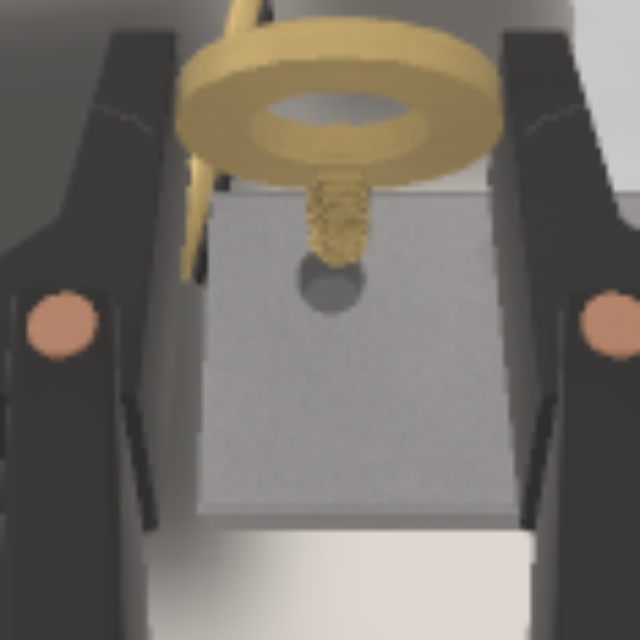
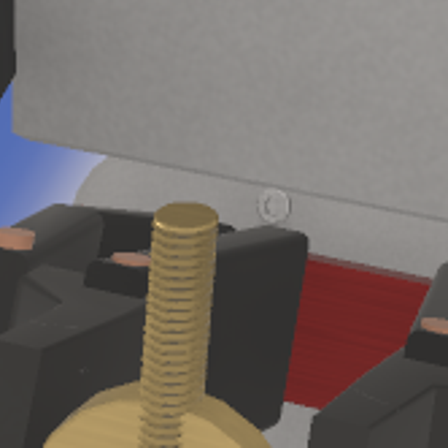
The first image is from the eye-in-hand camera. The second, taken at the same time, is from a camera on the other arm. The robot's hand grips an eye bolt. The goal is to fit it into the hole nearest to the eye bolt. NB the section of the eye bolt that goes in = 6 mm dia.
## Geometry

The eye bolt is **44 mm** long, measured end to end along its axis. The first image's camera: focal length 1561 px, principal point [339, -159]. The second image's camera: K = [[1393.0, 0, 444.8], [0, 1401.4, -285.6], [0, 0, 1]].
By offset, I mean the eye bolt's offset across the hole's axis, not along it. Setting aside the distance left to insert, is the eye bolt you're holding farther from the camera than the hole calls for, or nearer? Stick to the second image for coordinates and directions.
Nearer
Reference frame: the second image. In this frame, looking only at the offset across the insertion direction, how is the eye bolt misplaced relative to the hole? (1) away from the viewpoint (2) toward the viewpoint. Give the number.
2
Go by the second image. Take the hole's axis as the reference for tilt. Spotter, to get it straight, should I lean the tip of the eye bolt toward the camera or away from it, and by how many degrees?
Toward the camera, 6°
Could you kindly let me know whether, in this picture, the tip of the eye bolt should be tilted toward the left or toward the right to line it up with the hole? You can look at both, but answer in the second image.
The tip should be tilted toward the left.
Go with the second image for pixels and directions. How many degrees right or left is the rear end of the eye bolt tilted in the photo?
2° left.
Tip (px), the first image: [338, 237]
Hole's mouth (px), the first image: [331, 279]
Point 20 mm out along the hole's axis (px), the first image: [330, 232]
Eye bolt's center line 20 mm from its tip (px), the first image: [338, 157]
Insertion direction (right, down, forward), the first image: [0.00, 0.46, 0.89]
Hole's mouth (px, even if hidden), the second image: [193, 122]
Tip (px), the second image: [186, 214]
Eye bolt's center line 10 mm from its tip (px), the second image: [177, 322]
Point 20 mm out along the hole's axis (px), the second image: [186, 323]
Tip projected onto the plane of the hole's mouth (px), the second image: [189, 135]
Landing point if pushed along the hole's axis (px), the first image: [338, 254]
